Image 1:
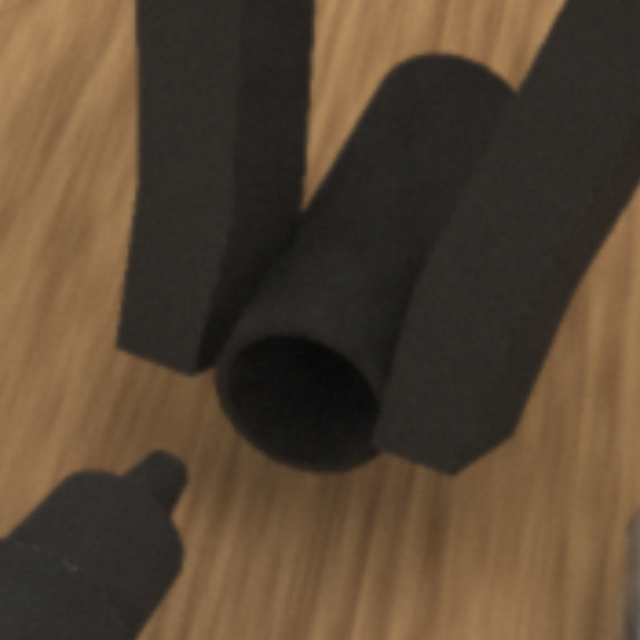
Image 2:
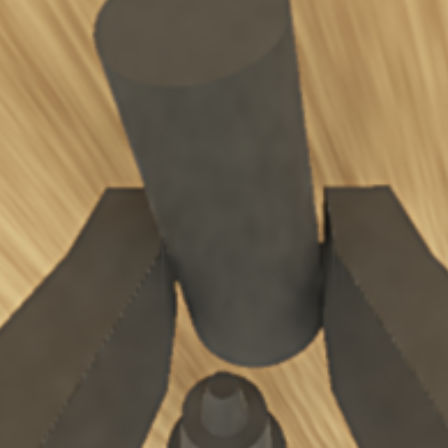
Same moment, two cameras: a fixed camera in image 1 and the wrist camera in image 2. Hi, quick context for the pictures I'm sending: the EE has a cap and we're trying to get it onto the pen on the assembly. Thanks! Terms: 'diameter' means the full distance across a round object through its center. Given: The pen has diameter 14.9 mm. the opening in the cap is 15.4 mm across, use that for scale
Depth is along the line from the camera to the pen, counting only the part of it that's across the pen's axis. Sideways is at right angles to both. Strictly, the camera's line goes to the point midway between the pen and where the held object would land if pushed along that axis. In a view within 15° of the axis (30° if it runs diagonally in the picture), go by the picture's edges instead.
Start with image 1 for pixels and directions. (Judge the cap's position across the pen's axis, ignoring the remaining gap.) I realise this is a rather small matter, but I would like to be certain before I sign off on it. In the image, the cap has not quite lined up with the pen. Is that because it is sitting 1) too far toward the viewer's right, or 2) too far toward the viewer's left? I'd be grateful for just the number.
1

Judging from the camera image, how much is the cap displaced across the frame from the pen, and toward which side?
6 mm toward the right

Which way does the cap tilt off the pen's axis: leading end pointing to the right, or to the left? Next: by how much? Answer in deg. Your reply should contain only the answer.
right, 6.5°

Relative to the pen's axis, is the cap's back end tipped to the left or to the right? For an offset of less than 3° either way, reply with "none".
left
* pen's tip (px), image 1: [167, 470]
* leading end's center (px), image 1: [302, 400]
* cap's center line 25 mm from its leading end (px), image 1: [381, 253]
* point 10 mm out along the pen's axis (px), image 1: [218, 408]
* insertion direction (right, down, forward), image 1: [-0.44, 0.48, -0.76]
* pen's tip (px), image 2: [222, 384]
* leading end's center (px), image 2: [258, 306]
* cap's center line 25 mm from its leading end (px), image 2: [231, 188]
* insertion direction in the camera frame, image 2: [0.03, 0.68, 0.73]
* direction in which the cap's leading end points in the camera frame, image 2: [0.15, 0.67, 0.73]
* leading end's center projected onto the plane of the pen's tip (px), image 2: [258, 369]
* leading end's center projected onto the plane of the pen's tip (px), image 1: [217, 509]

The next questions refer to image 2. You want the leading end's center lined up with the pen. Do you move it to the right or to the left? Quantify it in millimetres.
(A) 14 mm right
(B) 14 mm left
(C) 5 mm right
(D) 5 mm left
D

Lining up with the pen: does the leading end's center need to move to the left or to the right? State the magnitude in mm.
left, 5 mm
